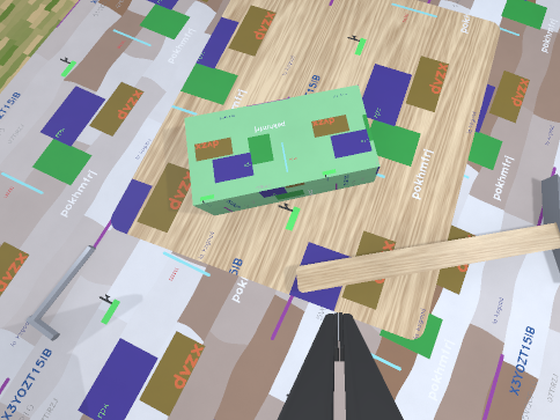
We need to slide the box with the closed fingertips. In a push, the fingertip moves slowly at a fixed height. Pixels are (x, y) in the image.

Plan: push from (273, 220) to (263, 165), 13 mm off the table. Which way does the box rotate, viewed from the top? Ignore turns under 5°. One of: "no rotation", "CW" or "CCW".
CW
